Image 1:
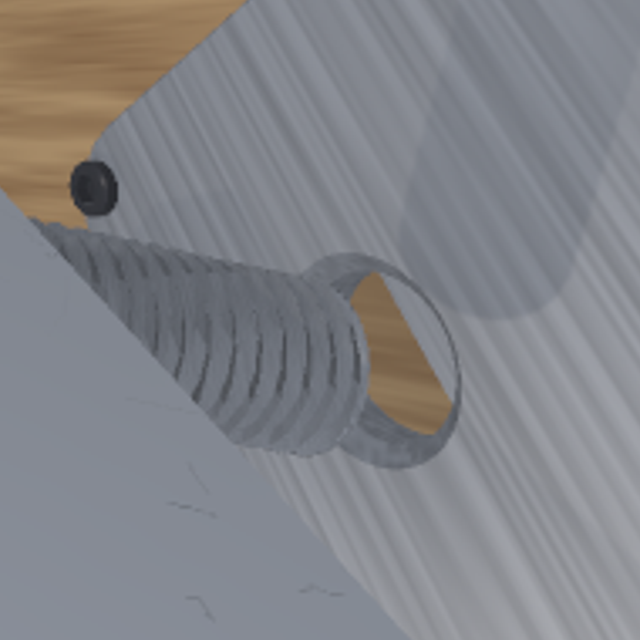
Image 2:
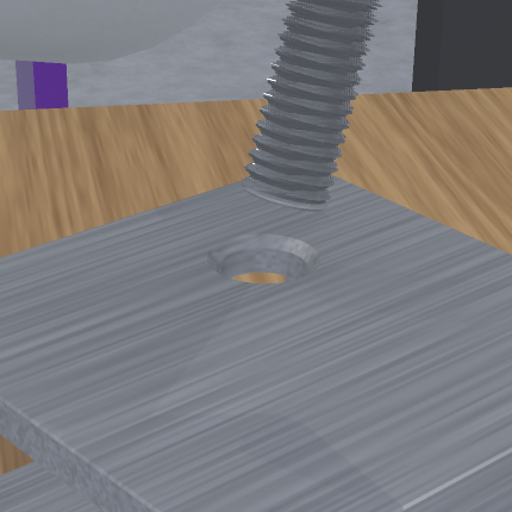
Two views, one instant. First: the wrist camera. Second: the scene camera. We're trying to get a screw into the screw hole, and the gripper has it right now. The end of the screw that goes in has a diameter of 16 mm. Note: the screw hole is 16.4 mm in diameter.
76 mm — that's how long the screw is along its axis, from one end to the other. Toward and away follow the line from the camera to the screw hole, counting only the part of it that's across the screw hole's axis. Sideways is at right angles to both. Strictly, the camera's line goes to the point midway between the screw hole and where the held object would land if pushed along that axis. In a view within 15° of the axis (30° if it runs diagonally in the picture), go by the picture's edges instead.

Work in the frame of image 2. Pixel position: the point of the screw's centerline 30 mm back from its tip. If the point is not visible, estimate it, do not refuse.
(328, 26)
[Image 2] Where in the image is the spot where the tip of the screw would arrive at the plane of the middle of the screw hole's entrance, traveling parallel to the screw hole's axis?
(281, 270)
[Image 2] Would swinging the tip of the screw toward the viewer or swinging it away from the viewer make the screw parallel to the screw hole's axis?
Away
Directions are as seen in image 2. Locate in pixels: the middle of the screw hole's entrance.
(263, 258)
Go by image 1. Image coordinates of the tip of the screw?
(309, 366)
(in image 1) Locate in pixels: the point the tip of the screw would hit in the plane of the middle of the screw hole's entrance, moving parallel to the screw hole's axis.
(413, 344)
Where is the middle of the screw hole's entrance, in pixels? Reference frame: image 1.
(366, 359)
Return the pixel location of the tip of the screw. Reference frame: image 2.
(283, 197)
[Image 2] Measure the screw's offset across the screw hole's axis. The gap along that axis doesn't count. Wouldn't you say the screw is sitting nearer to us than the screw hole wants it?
Yes
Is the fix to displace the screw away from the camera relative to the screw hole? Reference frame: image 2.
Yes
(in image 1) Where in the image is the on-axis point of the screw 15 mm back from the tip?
(170, 340)
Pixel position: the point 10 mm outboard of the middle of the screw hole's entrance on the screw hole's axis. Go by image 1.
(295, 374)
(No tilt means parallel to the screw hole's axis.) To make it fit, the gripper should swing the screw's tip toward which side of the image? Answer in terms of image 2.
Right
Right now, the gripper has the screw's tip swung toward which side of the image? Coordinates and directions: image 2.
Left
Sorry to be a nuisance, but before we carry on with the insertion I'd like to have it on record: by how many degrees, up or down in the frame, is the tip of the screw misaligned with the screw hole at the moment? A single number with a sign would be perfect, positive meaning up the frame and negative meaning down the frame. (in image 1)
-16.9°
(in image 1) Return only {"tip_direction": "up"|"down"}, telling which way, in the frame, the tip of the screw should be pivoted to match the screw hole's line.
{"tip_direction": "up"}
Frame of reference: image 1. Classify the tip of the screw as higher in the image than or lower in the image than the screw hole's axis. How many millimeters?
Higher, 0.4 mm
